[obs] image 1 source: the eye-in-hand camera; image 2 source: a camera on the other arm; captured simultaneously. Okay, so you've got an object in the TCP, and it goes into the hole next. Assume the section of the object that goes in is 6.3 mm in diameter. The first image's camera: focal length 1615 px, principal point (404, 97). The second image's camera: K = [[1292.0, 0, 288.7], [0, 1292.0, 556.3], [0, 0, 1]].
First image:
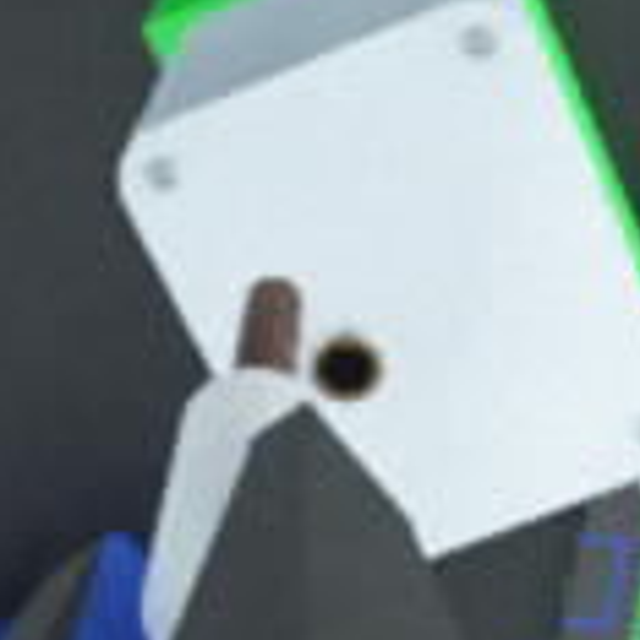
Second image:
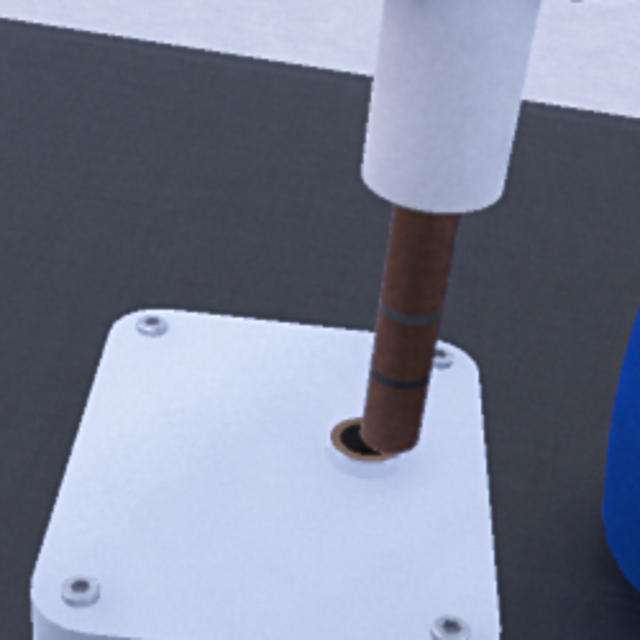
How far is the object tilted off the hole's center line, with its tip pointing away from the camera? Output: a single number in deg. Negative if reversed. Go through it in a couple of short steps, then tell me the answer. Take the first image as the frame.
Tip at (274, 298)
20 mm back along its center line: (262, 383)
If it were straight, that would be at (260, 383)
The difference has a component of 0.6 px toward the camera
At about 9.34 px/mm, that's 0.6 / 9.34 = 0.1 mm
Its back end leans asin(0.1 / 20) = 0° that way
Final answer: 0
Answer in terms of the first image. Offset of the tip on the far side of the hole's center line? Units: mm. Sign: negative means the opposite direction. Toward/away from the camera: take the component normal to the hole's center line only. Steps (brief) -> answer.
The first image: tip at (274, 298), hole at (346, 368)
The second image: tip at (388, 442), hole at (367, 439)
Let g be the gap along the axis, d the offset away from the first image's camera, and s the offset to the right in the first image
s ≈ -8.8 mm
In the first image it looks -7.1 mm out along the axis: 0.45 g + 0.89 d + 0.05 s = -7.1
In the second image it looks 0.0 mm out along the axis: 0.81 g + 0.53 d + 0.25 s = 0.0
Solving: g = 11.4 mm, d = -13.2 mm
Final answer: -13.2
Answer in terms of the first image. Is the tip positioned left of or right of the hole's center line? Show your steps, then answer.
Tip at (274, 298), hole at (346, 368)
Gap along the axis ≈ 11.4 mm
Pushed straight in, it lands at (281, 258)
Its miss has a component of 76.2 px left
Scale that way ≈ 8.63 px/mm
Offset = 76.2 / 8.63 = 8.8 mm
Final answer: left
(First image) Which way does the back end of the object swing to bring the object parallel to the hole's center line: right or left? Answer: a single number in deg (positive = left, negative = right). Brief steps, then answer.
Tip at (274, 298)
20 mm back along its center line: (262, 383)
If it were straight, that would be at (260, 383)
The difference has a component of 1.5 px right
At about 10.44 px/mm, that's 1.5 / 10.44 = 0.1 mm
Its back end leans asin(0.1 / 20) = 0° that way
Final answer: 0
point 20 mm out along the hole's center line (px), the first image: (341, 454)
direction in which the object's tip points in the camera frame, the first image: [-0.02, -0.29, 0.96]
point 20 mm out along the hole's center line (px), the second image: (390, 295)
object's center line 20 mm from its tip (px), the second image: (416, 276)
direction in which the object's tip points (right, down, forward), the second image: [-0.08, 0.75, 0.66]
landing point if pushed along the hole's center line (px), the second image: (374, 524)
